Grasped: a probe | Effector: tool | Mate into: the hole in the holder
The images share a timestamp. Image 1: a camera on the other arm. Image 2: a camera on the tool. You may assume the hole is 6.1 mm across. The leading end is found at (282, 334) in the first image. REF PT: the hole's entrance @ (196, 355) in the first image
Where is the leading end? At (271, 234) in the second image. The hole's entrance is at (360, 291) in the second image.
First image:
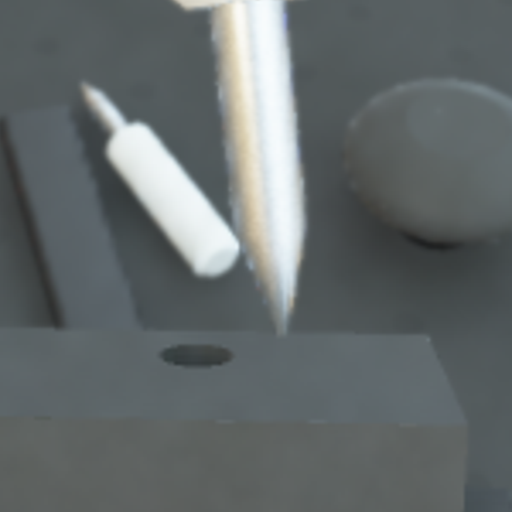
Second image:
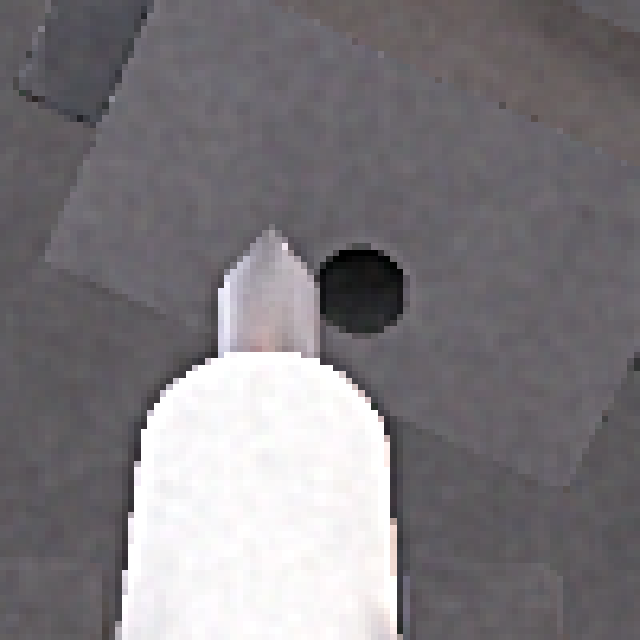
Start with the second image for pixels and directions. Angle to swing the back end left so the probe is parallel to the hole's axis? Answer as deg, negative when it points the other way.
6

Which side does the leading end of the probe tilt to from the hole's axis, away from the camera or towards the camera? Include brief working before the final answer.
Leading end at (271, 234)
30 mm back along its center line: (263, 478)
If it were straight, that would be at (214, 414)
The difference has a component of 52.5 px away from the camera
At about 17.54 px/mm, that's 52.5 / 17.54 = 3.0 mm
Its back end leans asin(3.0 / 30) = 6° that way, so its leading end points towards the camera
Answer: towards

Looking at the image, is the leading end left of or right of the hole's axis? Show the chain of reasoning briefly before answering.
Leading end at (271, 234), hole at (360, 291)
Gap along the axis ≈ 2.4 mm
Pushed straight in, it lands at (274, 223)
Its miss has a component of 100.1 px left
Scale that way ≈ 15.49 px/mm
Offset = 100.1 / 15.49 = 6.5 mm
Answer: left

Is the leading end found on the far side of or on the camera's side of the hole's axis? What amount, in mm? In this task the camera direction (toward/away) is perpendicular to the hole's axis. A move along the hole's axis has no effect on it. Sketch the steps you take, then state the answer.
The second image: leading end at (271, 234), hole at (360, 291)
The first image: leading end at (282, 334), hole at (196, 355)
Let g be the gap along the axis, d the offset away from the second image's camera, and s the offset to the right in the second image
s ≈ -6.5 mm
In the second image it looks -2.4 mm out along the axis: 0.34 g + 0.94 d + 0.05 s = -2.4
In the first image it looks 1.7 mm out along the axis: 0.95 g + 0.3 d - 0.05 s = 1.7
Solving: g = 2.4 mm, d = -3.1 mm
Answer: camera's side, 3.1 mm
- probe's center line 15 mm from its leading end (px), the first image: (262, 148)
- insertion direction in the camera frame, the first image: [-0.01, 0.97, 0.26]
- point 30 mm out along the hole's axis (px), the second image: (324, 478)
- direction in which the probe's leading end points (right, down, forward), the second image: [0.02, -0.40, 0.92]
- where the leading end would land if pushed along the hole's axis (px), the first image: (281, 363)
